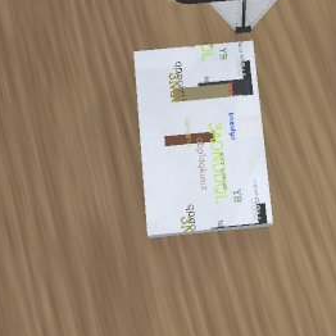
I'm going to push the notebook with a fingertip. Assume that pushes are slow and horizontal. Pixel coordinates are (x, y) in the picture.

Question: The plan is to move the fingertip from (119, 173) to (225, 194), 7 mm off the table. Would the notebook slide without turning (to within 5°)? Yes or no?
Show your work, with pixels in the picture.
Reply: In the picture, it goes mostly right.
The center of mass is at (201, 137).
The push's line passes below the center of mass.
Pushing right, below the center of mass, turns it counterclockwise.
Answer: No
